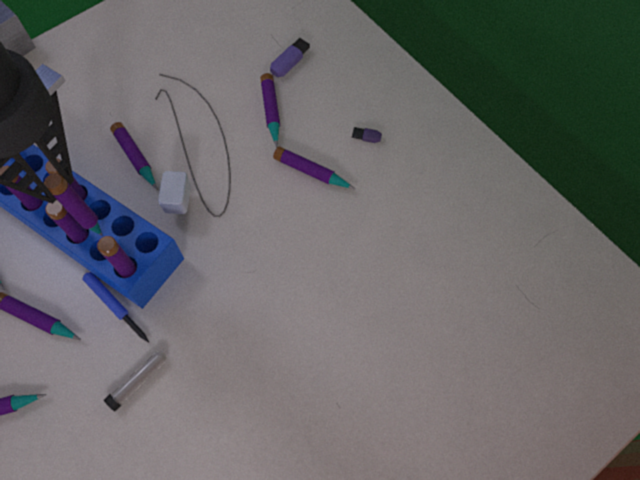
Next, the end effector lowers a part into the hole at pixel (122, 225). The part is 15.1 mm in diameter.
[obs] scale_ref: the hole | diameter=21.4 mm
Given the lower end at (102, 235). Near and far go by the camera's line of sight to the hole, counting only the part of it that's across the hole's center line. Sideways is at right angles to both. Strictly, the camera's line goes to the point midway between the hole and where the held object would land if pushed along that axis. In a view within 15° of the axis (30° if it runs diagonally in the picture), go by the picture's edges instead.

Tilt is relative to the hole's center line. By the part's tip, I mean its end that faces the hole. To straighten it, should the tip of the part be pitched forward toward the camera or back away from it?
The tip should be pitched back away from the camera.
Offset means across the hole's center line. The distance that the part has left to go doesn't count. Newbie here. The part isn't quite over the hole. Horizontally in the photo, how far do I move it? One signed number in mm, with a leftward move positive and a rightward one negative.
-20 mm
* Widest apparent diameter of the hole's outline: 24 px
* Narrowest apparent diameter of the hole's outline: 20 px
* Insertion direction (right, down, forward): [0.00, 0.40, 0.92]
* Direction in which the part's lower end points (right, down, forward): [0.08, 0.43, 0.90]
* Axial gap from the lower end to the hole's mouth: 2 mm
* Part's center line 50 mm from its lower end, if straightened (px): (82, 210)
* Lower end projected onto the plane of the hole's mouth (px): (102, 236)
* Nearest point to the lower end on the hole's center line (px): (122, 225)
